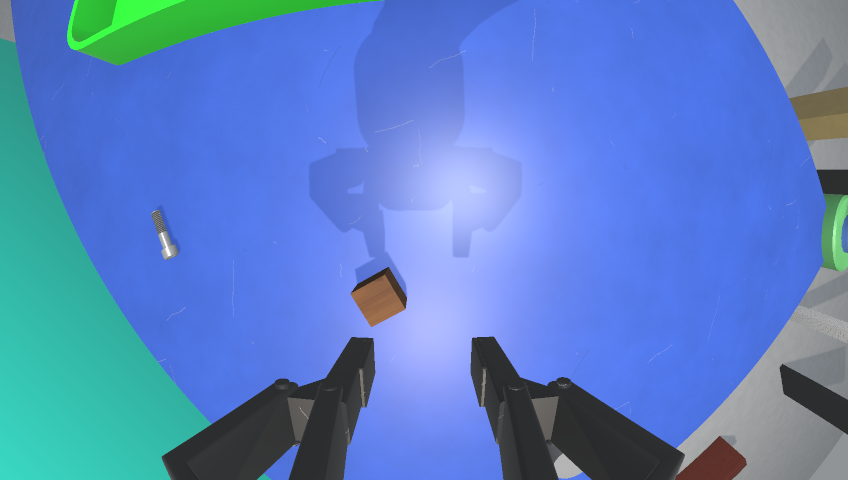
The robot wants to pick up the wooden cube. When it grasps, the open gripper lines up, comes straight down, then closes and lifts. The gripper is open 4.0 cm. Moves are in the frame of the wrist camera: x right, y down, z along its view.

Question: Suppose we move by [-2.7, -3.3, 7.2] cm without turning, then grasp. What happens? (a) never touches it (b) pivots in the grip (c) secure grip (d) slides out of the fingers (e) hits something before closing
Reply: d

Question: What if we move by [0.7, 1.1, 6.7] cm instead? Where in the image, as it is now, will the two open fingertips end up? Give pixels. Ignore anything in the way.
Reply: [401, 339] and [468, 338]

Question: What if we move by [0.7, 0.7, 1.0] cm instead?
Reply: [392, 362] and [482, 361]

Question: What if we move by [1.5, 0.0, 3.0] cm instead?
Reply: [412, 338] and [492, 336]
